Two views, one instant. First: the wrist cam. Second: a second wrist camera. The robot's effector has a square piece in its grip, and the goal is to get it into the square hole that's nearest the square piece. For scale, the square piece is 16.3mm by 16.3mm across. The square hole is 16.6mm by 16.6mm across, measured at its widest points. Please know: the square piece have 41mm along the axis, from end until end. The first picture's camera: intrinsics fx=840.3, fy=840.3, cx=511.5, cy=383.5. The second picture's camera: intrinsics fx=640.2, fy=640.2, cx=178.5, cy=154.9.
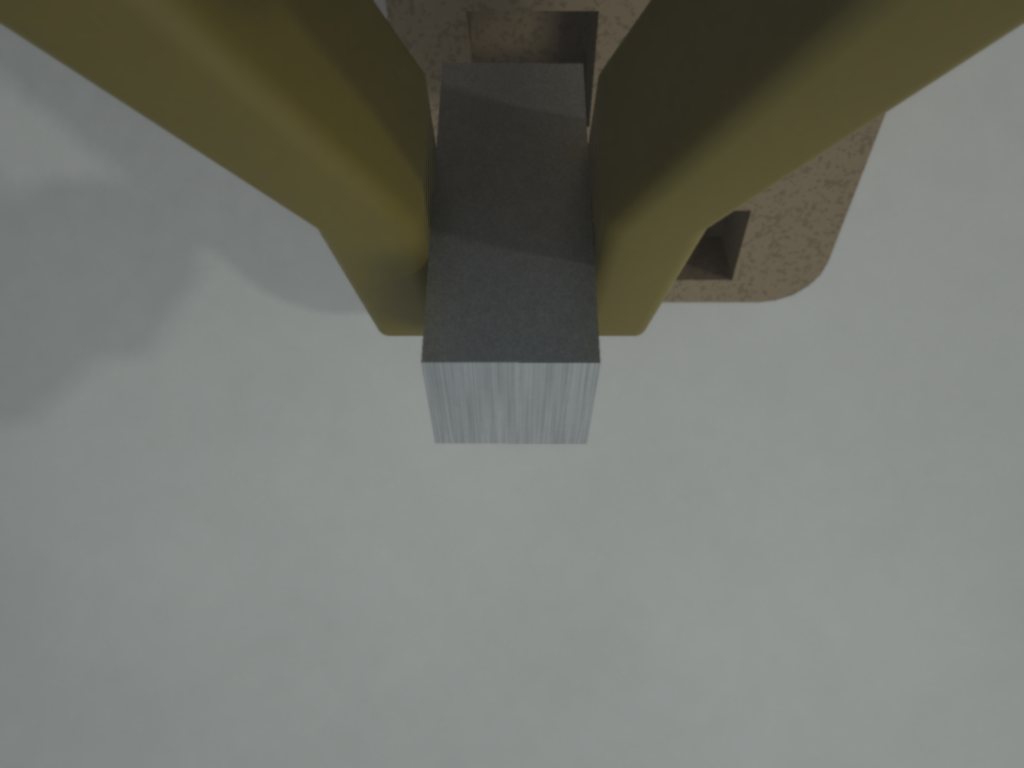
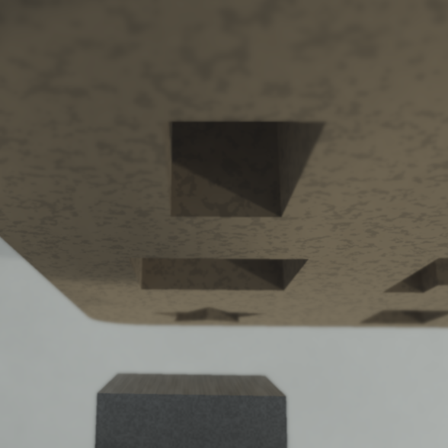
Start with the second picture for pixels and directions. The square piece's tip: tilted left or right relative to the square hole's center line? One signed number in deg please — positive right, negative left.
0
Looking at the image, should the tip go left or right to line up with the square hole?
Right
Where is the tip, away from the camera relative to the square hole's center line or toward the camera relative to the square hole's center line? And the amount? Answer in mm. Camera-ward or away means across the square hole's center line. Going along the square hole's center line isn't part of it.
0.0 mm
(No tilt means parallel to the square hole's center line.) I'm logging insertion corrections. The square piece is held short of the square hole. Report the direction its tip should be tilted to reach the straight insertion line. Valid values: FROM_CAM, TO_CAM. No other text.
FROM_CAM
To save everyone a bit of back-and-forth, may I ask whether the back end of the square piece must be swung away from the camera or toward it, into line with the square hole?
Toward
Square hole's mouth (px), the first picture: [531, 72]
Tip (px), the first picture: [512, 118]
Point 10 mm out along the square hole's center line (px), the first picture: [532, 115]
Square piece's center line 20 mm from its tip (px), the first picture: [511, 242]
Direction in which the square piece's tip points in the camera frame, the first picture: [0.00, -0.86, 0.51]
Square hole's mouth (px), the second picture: [215, 276]
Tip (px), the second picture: [191, 383]
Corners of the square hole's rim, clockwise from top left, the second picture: [128, 257], [308, 259], [284, 290], [141, 289]
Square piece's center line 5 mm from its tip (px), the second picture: [190, 437]
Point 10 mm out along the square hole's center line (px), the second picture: [216, 377]
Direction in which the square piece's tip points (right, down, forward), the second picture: [0.01, -0.97, 0.22]
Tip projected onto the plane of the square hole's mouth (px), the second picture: [191, 276]
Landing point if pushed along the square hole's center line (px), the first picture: [512, 73]
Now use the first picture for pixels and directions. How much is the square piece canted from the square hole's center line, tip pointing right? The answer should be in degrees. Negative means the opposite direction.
0
